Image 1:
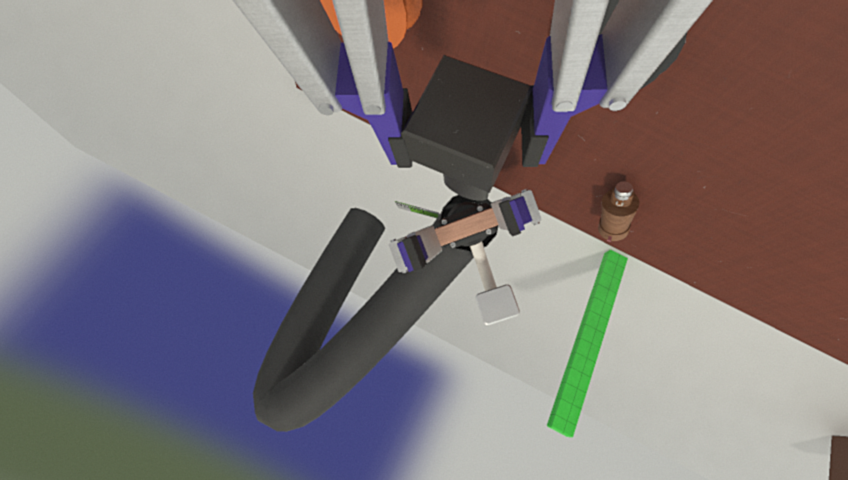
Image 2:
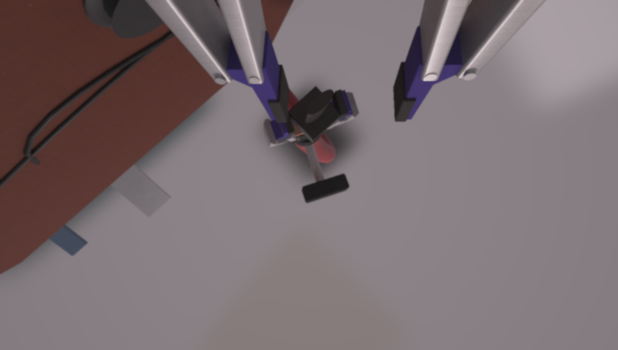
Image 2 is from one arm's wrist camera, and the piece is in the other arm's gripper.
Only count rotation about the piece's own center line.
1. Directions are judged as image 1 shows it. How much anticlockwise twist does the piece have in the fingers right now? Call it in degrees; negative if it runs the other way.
-24

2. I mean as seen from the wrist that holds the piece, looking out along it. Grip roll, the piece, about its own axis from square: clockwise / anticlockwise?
clockwise
